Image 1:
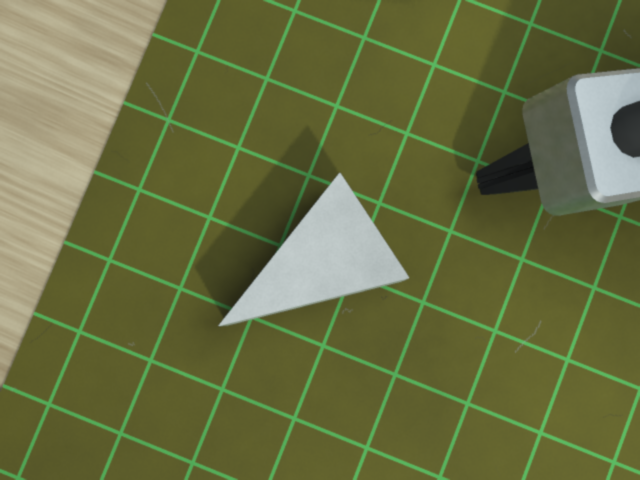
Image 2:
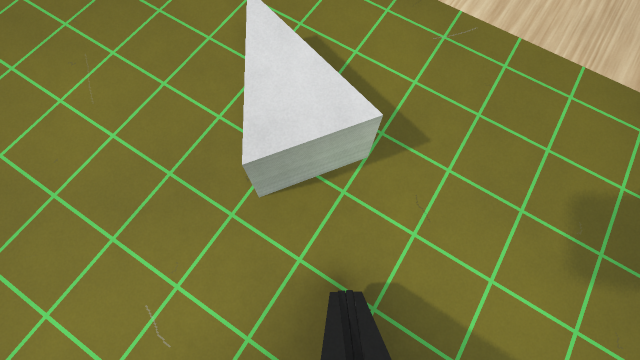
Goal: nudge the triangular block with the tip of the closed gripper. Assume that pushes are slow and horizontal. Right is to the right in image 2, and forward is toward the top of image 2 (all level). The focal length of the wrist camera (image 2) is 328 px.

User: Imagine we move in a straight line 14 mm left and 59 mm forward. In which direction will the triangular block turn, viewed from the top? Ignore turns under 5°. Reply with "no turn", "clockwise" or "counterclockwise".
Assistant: no turn

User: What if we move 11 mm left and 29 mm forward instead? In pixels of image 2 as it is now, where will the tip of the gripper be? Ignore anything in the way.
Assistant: (311, 216)

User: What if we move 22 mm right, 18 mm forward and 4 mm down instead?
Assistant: (401, 250)

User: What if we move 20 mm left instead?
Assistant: (283, 301)
